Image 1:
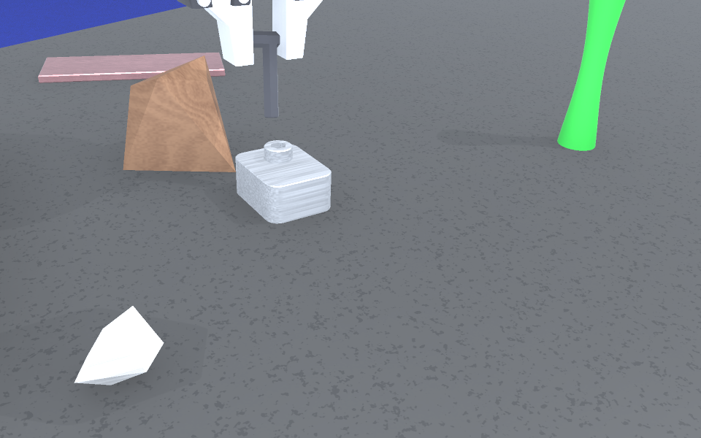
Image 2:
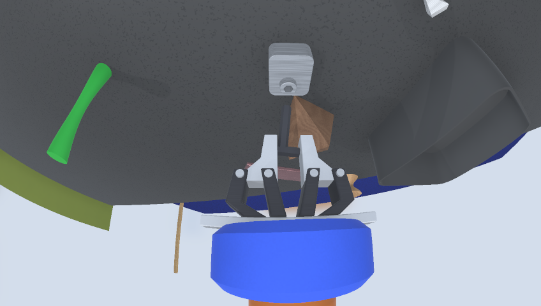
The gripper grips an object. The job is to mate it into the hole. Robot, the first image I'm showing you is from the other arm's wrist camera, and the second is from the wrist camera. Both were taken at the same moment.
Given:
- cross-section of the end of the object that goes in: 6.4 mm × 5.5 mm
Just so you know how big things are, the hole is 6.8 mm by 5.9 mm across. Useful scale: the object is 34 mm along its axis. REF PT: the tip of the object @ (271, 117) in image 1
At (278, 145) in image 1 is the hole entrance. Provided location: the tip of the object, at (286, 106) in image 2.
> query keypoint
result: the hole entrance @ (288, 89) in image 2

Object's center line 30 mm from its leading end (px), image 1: (269, 41)
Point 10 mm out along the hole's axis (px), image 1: (278, 122)
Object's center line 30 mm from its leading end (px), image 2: (282, 149)
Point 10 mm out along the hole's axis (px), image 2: (289, 99)
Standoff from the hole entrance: 9.1 mm
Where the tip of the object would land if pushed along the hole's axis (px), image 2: (285, 97)
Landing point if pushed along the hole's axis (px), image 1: (271, 138)

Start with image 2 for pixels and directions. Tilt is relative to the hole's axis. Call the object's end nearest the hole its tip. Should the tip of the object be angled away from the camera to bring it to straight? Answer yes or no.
yes

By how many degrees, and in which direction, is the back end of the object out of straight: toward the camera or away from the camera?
13.8°, away from the camera

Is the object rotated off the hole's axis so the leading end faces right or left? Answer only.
Right

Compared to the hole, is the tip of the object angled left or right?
Right.

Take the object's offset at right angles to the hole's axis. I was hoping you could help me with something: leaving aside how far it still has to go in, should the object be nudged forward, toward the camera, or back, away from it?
forward

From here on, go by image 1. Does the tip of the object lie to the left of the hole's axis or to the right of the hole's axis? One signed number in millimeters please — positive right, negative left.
-2.6
